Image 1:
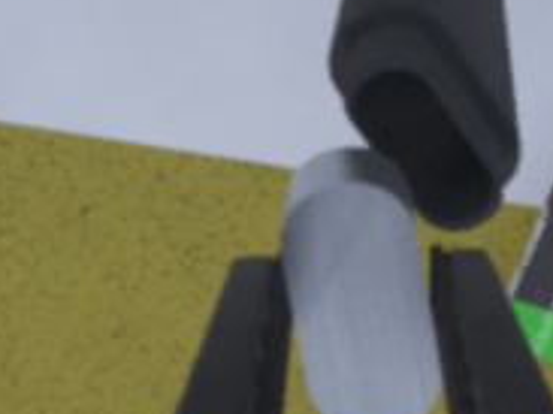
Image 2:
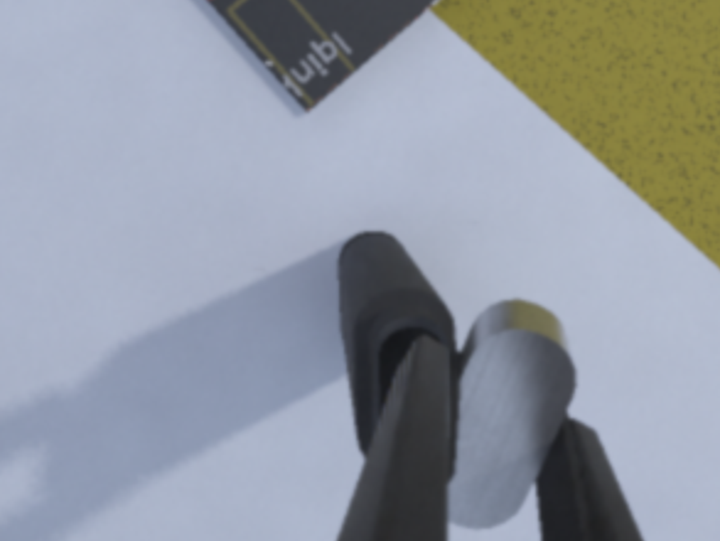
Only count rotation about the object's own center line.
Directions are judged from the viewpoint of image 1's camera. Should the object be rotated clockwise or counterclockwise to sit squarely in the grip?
clockwise

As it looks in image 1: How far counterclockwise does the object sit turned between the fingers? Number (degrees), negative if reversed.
8

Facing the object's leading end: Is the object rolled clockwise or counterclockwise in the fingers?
clockwise

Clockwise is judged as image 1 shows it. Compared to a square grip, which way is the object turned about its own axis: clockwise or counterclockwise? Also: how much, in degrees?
counterclockwise, 8°
